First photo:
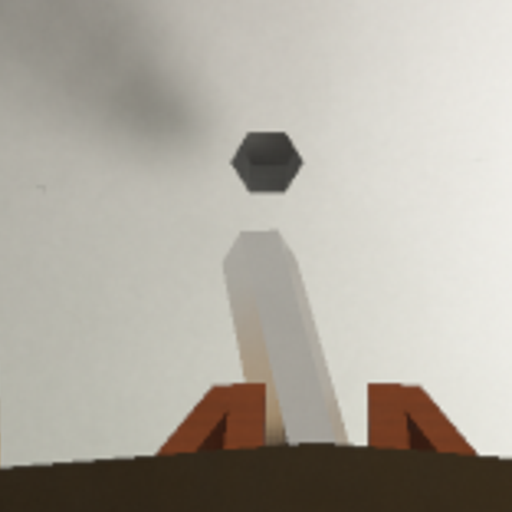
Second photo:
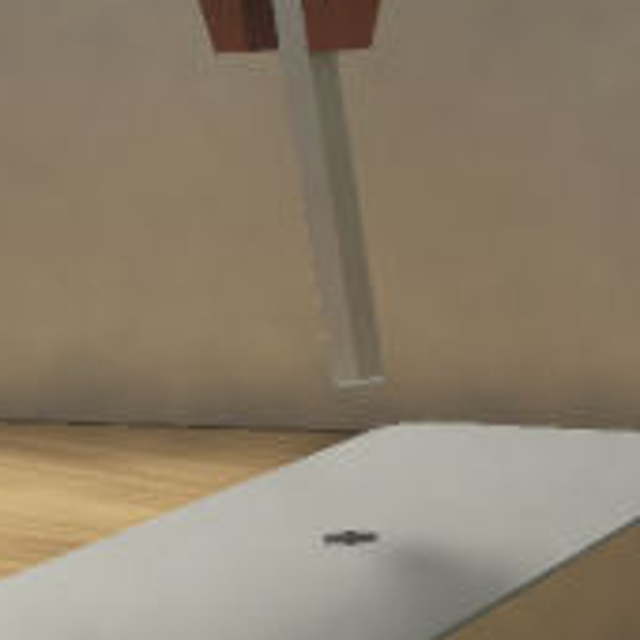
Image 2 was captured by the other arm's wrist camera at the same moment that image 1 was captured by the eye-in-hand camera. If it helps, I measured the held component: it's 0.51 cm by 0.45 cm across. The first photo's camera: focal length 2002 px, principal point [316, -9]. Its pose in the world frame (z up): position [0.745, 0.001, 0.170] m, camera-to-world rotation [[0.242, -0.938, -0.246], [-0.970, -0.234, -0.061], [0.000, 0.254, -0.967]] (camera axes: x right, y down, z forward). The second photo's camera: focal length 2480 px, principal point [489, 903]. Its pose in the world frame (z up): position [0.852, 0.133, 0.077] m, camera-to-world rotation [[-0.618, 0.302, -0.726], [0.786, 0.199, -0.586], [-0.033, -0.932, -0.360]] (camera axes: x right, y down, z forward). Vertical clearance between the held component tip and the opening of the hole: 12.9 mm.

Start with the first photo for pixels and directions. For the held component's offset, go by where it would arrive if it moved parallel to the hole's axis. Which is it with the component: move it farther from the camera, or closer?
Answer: Move it closer to the camera, 2.4 mm.
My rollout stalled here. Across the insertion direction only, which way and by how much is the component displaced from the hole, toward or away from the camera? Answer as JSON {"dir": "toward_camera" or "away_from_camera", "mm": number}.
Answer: {"dir": "away_from_camera", "mm": 2.4}
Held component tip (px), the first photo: [259, 259]
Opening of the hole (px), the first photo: [267, 162]
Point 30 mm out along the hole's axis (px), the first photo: [255, 332]
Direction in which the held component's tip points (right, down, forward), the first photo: [-0.12, -0.26, 0.96]
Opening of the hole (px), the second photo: [350, 538]
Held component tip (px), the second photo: [358, 382]
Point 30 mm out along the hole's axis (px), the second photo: [331, 175]
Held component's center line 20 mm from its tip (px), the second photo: [320, 137]
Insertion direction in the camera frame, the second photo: [0.03, 0.93, 0.36]
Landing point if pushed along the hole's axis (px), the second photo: [366, 532]
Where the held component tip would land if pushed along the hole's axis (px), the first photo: [263, 193]
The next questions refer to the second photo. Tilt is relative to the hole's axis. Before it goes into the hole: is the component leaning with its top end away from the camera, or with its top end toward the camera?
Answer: away
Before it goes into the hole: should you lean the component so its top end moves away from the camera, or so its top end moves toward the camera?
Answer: toward
